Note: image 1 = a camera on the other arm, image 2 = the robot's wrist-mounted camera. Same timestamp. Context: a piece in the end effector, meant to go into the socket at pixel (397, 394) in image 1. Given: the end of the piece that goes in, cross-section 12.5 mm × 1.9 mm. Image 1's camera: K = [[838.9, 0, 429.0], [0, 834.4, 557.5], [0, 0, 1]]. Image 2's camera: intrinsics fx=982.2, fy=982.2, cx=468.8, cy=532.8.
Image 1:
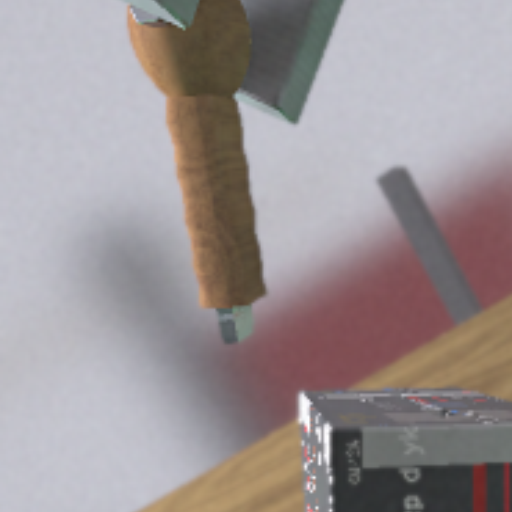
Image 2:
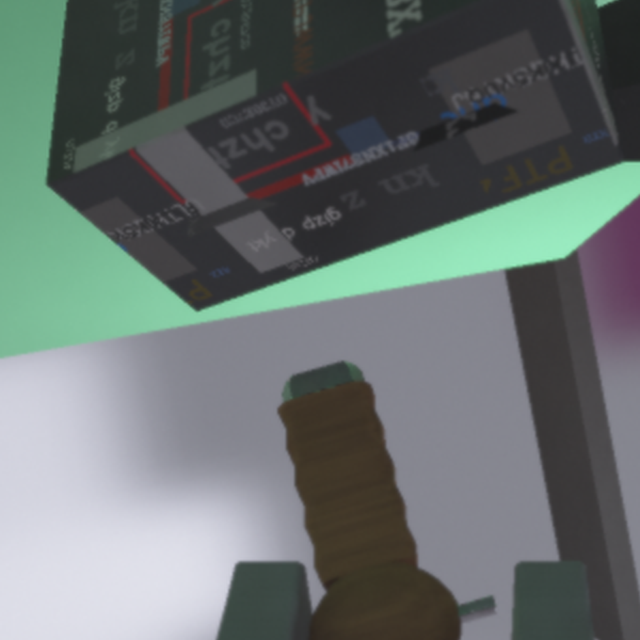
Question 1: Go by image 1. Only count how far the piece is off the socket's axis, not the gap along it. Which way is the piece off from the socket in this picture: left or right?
left
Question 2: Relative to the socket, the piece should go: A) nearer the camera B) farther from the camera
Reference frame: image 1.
B
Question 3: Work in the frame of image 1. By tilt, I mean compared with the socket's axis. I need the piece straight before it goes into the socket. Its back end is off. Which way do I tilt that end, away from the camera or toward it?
Away from the camera.
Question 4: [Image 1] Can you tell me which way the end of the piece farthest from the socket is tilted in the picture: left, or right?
Left
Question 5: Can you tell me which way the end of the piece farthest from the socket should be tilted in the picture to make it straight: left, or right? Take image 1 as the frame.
Right
